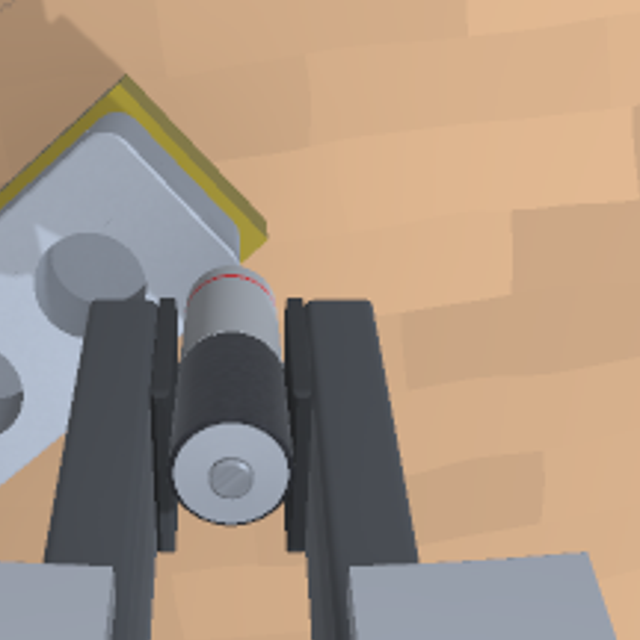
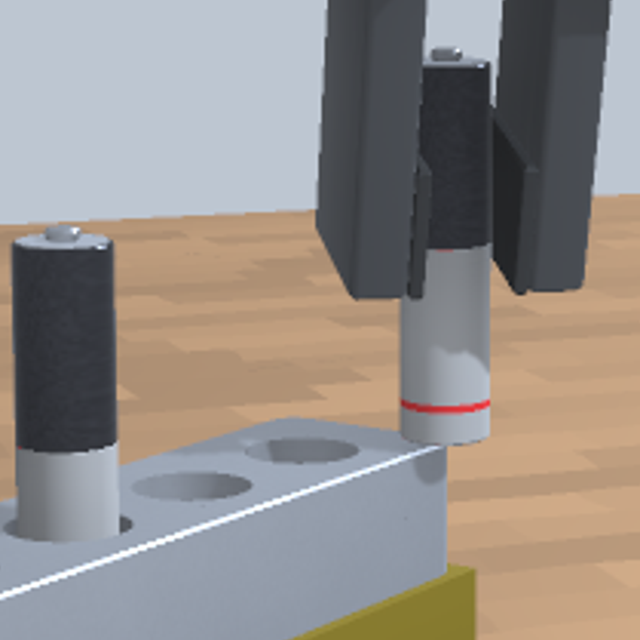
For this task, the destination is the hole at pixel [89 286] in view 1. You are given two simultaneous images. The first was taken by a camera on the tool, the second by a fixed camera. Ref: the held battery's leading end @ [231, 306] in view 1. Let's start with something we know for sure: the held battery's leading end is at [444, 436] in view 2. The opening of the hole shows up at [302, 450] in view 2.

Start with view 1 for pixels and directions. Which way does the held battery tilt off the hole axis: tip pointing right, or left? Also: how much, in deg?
0 degrees
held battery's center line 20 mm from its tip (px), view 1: [231, 369]
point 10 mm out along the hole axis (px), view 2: [301, 366]
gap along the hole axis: 1.2 mm
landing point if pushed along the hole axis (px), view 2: [444, 446]
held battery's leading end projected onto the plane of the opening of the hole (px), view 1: [231, 303]
